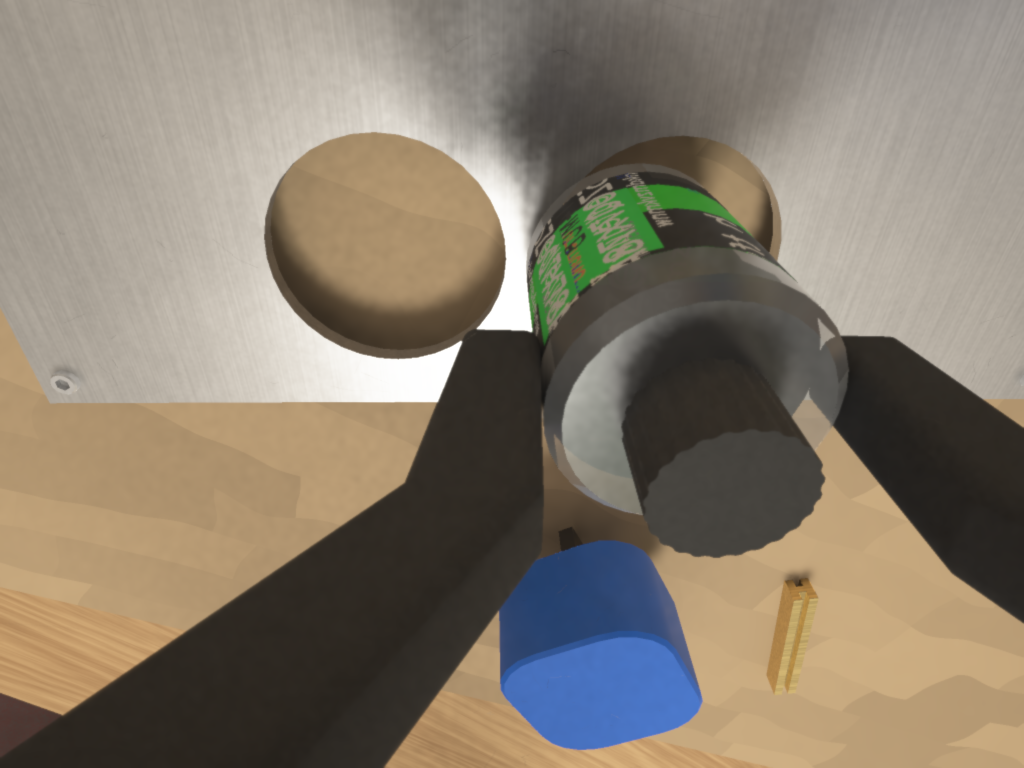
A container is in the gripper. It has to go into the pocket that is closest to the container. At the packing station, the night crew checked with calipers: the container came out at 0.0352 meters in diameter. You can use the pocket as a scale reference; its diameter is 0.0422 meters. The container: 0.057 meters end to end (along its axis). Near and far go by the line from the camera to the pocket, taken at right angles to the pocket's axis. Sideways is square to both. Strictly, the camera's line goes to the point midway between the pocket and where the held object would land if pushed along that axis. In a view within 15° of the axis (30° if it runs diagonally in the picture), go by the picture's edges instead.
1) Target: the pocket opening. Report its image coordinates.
[662, 259]
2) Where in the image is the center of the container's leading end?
[624, 263]
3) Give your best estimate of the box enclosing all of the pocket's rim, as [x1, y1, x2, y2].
[545, 136, 780, 358]
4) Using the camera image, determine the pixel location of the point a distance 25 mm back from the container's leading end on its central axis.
[657, 335]
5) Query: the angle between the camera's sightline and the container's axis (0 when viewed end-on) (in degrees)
26
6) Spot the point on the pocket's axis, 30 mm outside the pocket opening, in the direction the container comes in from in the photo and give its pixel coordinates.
[713, 345]
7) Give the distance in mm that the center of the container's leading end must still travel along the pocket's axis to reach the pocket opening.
2.3 mm
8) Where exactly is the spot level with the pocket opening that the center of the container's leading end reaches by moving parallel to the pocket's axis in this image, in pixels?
[622, 258]
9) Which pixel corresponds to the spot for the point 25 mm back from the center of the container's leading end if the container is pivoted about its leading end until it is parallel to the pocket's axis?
[657, 334]
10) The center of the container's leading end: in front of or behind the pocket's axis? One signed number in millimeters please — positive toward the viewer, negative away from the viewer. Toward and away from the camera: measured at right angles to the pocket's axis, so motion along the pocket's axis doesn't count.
4.2
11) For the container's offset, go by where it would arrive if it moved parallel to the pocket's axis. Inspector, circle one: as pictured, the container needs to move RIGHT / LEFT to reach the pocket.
Right
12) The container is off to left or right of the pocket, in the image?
Left
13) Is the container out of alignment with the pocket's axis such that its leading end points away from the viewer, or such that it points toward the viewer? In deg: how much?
0°
